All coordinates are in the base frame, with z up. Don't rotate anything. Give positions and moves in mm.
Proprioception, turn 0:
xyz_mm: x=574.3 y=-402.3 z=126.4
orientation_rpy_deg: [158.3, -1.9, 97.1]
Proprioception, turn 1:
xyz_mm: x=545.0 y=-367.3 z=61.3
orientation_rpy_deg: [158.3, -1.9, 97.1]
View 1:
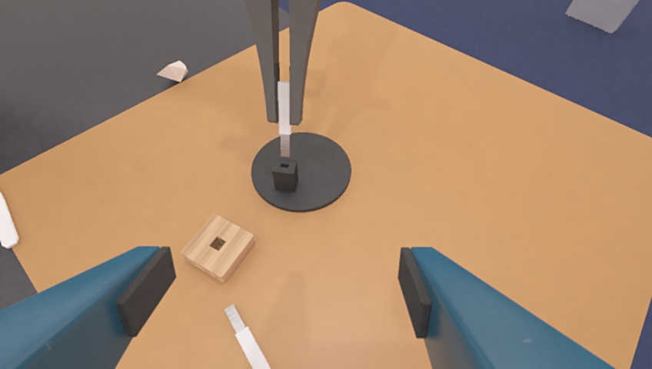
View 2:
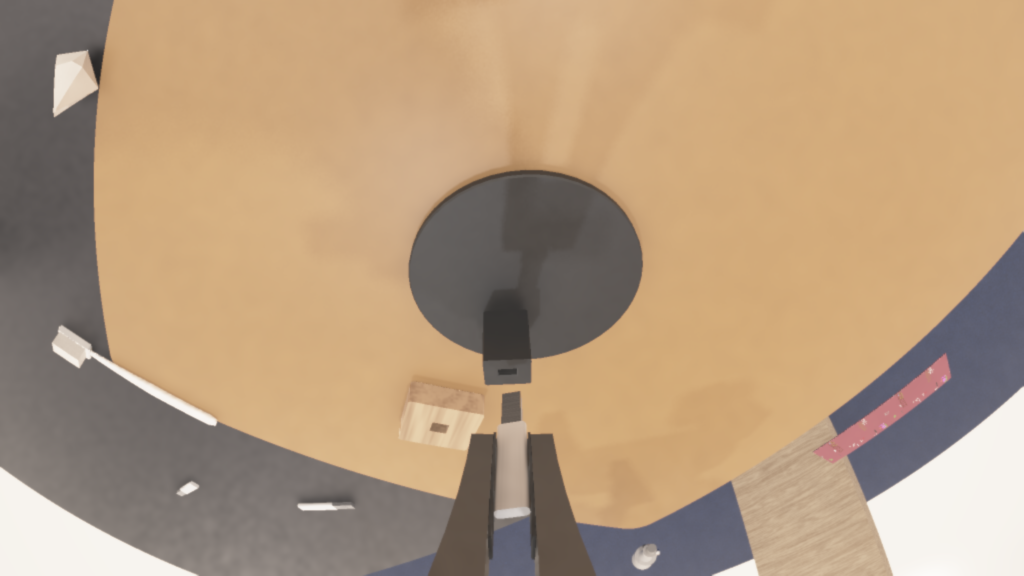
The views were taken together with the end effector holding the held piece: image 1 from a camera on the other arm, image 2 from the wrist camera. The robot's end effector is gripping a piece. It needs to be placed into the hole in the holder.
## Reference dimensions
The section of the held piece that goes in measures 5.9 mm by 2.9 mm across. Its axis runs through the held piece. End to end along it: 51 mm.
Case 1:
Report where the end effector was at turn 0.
x=574.3 y=-402.3 z=126.4
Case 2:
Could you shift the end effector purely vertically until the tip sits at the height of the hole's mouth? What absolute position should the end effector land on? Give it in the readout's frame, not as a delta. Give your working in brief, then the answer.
Now at x=545.0 y=-367.3 z=61.3
Move by x=0.0 y=0.0 z=-10.2
x: 545.0 + 0.0 = 545.0
y: -367.3 + 0.0 = -367.3
z: 61.3 - 10.2 = 51.1
Final answer: x=545.0 y=-367.3 z=51.1
